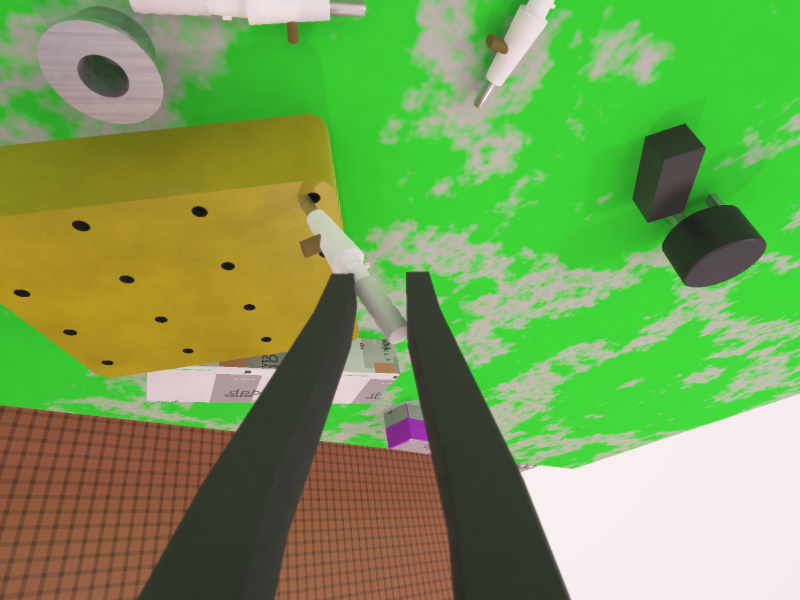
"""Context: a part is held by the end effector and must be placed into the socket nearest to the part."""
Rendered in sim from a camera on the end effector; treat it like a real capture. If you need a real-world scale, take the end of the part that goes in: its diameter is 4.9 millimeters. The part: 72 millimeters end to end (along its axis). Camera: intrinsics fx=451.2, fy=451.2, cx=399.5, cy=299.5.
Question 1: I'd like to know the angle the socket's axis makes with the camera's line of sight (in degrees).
43°
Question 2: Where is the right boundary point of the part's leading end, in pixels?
(309, 199)
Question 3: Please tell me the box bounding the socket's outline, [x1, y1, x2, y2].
[305, 192, 320, 203]
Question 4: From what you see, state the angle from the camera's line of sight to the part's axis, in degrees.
39°
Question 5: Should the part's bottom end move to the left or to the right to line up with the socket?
Right
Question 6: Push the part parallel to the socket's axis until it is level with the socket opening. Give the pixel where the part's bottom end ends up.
(303, 198)
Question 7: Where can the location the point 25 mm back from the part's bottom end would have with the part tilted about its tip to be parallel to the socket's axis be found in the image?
(307, 251)
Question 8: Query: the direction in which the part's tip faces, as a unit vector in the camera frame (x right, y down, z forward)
[-0.51, -0.66, 0.56]
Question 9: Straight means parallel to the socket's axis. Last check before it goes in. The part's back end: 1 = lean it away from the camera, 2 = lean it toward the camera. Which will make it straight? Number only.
1
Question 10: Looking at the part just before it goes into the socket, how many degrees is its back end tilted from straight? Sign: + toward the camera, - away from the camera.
+8°
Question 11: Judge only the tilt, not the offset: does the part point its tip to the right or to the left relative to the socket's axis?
Left
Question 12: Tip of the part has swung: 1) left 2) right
1
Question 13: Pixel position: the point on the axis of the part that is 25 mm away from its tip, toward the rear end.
(331, 239)
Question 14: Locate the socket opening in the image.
(313, 198)
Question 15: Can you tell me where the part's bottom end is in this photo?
(303, 200)
